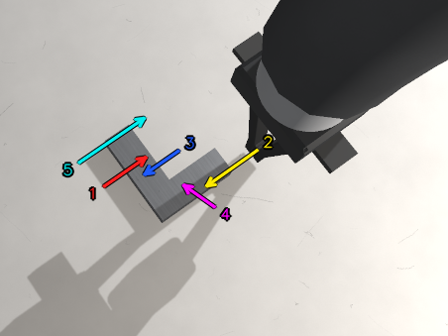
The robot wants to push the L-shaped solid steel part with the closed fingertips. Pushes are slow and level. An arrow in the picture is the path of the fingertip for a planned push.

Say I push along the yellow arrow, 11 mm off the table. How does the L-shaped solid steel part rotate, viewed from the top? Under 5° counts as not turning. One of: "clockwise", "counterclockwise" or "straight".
clockwise
